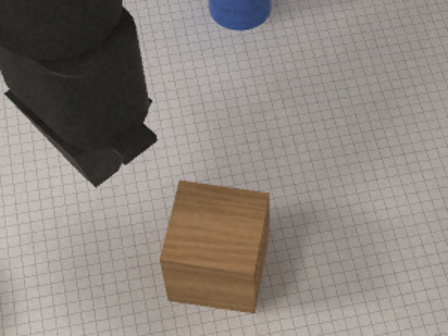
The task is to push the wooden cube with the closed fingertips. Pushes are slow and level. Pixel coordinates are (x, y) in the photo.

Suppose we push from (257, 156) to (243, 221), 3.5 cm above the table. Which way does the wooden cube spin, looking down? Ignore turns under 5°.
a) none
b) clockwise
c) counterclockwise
b

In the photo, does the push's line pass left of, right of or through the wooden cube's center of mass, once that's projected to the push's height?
Right of it

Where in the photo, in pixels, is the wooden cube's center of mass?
(217, 248)

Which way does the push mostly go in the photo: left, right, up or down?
down
